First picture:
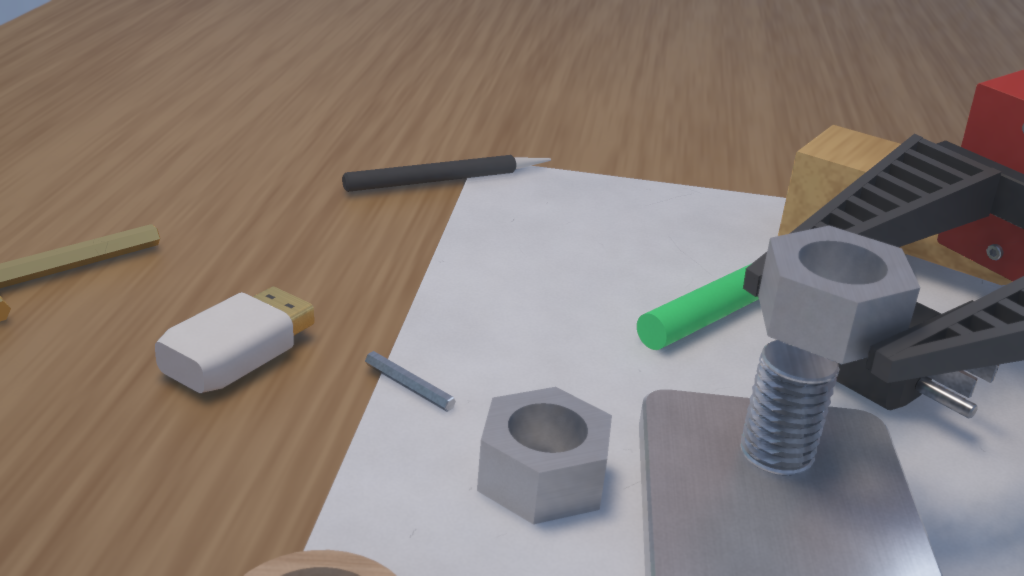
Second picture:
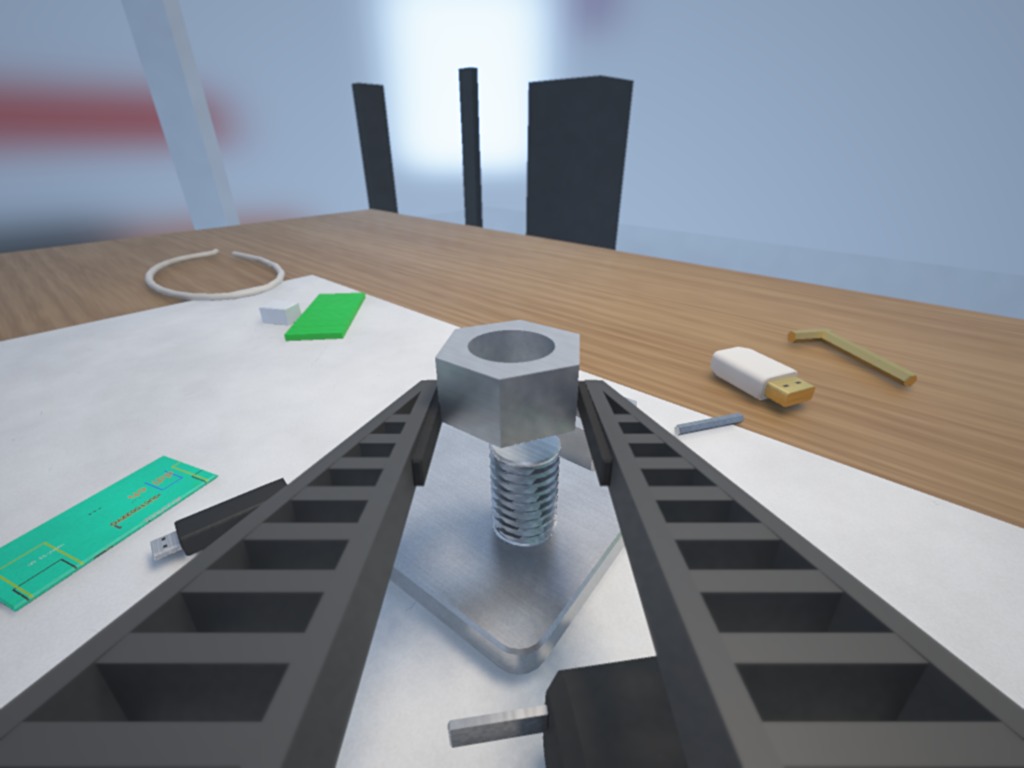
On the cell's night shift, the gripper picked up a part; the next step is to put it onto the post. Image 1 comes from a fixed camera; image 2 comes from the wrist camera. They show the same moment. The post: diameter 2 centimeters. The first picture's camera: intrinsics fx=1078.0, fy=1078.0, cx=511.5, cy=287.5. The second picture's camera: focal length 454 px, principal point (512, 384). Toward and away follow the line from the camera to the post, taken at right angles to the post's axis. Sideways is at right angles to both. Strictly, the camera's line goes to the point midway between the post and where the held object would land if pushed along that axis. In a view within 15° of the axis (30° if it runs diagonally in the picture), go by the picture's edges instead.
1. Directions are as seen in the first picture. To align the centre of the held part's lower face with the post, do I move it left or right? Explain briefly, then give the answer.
Lower end at (828, 321), post at (800, 357)
Gap along the axis ≈ 12.2 mm
Pushed straight on, it lands at (817, 362)
Its miss has a component of 17.7 px right
Scale that way ≈ 4.13 px/mm
Offset = 17.7 / 4.13 = 4.3 mm
Answer: Left
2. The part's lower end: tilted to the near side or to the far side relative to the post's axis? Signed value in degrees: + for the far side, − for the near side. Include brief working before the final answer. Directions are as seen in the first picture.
Lower end at (828, 321)
10 mm back along its center line: (836, 287)
If it were straight, that would be at (837, 286)
The difference has a component of 0.5 px to the near side
At about 1.9 px/mm, that's 0.5 / 1.9 = 0.3 mm
Its top leans asin(0.3 / 10) = 2° that way, so its lower end points to the far side
Answer: 2
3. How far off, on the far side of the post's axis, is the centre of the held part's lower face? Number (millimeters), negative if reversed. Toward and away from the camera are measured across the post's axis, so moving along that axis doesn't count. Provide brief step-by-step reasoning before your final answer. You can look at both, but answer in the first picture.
The first picture: lower end at (828, 321), post at (800, 357)
The second picture: lower end at (511, 407), post at (525, 441)
Let g be the gap along the axis, d the offset away from the first picture's camera, and s the offset to the right in the first picture
s ≈ 4.3 mm
In the first picture it looks 10.3 mm out along the axis: 0.86 g + 0.52 d = 10.3
In the second picture it looks 8.5 mm out along the axis: 0.81 g - 0.46 d - 0.36 s = 8.5
Solving: g = 12.2 mm, d = -0.4 mm
Answer: -0.4
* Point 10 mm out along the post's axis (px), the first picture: (808, 324)
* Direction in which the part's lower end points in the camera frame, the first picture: [-0.05, 0.85, 0.52]
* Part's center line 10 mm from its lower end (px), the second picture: (511, 371)
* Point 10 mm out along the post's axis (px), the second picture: (525, 409)
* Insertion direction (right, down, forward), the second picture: [0.00, 0.88, 0.48]
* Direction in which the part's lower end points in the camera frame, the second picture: [0.00, 0.89, 0.45]
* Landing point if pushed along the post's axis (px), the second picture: (511, 446)
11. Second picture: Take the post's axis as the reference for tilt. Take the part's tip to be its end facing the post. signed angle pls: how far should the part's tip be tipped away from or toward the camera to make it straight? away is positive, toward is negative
+2°
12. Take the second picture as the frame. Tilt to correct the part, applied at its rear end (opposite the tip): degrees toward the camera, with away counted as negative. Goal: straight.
2°
